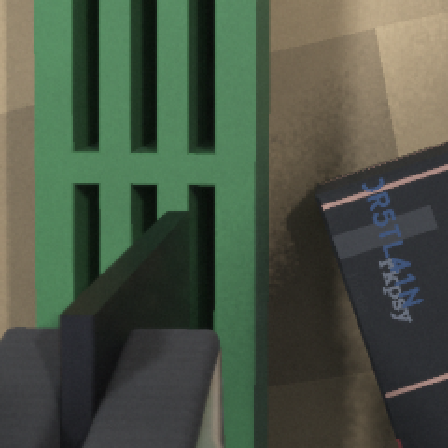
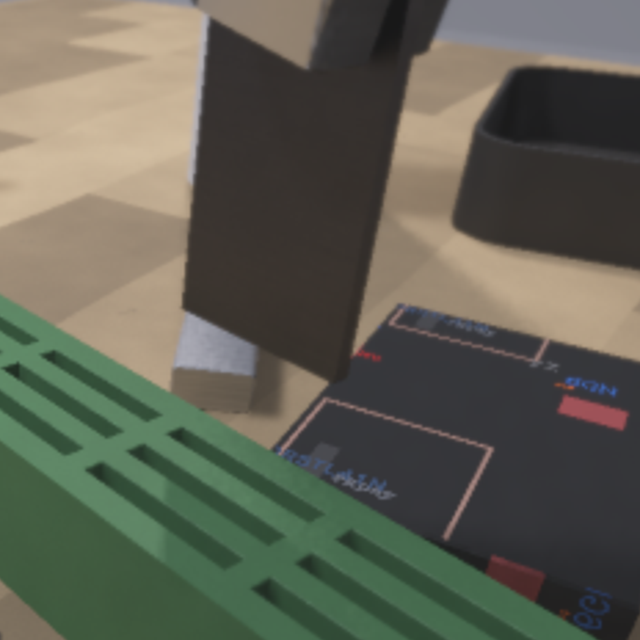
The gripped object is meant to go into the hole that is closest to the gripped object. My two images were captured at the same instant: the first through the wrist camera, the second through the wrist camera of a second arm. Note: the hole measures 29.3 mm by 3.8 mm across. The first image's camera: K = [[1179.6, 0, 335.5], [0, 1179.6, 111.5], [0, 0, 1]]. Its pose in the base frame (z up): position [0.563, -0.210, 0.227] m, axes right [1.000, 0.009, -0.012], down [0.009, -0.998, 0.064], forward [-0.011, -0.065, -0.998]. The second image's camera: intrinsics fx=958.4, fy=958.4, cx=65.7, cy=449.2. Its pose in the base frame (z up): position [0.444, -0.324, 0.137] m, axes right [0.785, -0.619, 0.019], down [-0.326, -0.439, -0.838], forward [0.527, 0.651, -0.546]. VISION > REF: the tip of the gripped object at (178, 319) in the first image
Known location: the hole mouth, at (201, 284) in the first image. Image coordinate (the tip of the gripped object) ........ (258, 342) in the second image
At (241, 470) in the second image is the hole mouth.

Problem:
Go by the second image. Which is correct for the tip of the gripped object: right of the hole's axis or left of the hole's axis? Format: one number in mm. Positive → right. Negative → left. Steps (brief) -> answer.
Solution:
Tip at (258, 342), hole at (241, 470)
Gap along the axis ≈ 21.8 mm
Pushed straight in, it lands at (240, 471)
Its miss has a component of 1.0 px left
Scale that way ≈ 6.68 px/mm
Offset = 1.0 / 6.68 = 0.1 mm
Final answer: -0.1
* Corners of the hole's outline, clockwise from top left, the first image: (188, 185), (214, 185), (213, 381), (188, 381)
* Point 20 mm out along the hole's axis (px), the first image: (181, 316)
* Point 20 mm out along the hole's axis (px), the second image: (258, 353)
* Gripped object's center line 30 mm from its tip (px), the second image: (290, 122)
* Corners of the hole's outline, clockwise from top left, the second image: (166, 433), (183, 426), (326, 512), (308, 522)
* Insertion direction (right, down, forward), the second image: [-0.02, 0.84, 0.55]
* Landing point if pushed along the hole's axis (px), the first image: (200, 283)
